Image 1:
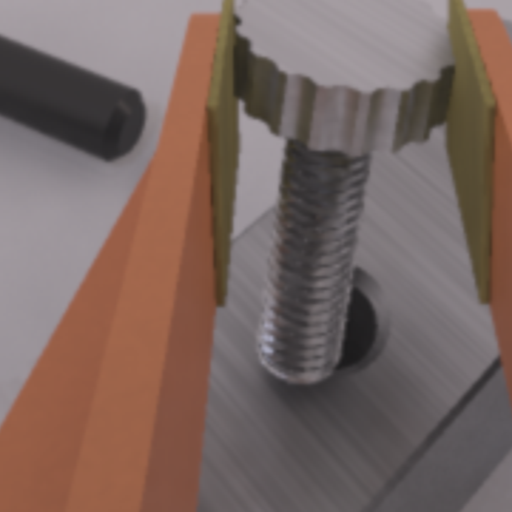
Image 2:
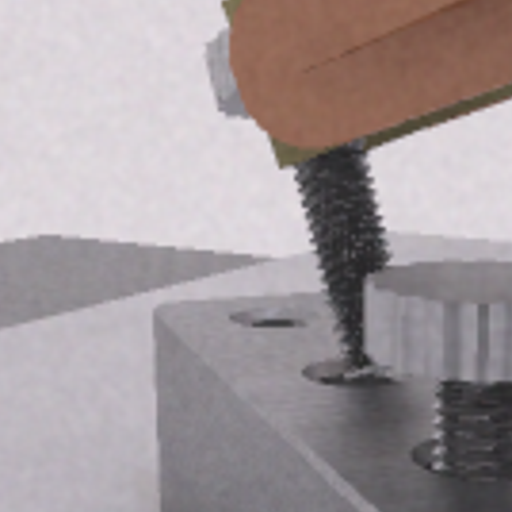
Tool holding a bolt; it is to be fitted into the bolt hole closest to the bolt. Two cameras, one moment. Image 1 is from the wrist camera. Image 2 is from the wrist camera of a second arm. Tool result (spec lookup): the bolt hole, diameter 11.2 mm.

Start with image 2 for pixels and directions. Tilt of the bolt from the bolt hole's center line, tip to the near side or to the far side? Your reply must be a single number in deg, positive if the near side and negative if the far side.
15.1
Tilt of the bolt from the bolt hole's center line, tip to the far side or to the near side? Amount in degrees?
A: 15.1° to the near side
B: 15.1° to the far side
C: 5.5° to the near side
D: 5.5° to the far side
A
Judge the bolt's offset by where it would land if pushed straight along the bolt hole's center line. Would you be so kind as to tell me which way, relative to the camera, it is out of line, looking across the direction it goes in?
Toward the camera
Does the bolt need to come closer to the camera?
No.
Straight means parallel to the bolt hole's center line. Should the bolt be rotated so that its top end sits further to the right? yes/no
yes
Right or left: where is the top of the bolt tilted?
left
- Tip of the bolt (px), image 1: [297, 351]
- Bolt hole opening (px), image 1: [332, 316]
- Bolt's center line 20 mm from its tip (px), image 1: [318, 210]
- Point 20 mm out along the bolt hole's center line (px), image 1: [332, 223]
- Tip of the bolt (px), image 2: [381, 370]
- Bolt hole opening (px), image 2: [357, 372]
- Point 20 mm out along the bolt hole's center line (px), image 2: [357, 216]
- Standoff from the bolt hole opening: 2 mm
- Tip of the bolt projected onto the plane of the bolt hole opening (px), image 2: [381, 384]
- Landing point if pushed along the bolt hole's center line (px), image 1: [297, 359]
